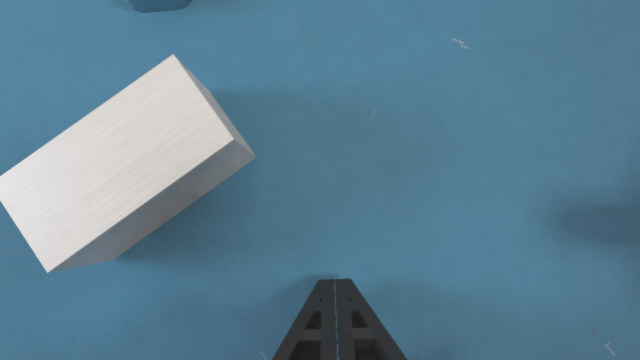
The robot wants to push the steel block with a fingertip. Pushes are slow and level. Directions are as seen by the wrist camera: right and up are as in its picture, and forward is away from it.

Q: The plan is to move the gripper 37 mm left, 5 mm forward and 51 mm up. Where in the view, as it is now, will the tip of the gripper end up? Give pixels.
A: [200, 101]

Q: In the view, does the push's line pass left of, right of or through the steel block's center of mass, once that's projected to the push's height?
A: Right of it

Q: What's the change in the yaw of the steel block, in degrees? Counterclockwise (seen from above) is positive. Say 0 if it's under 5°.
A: 44

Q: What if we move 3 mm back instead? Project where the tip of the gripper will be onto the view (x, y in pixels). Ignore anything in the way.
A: [335, 296]

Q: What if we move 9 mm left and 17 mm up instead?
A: [300, 226]

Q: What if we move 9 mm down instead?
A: [335, 327]

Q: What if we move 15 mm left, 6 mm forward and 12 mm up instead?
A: [281, 245]
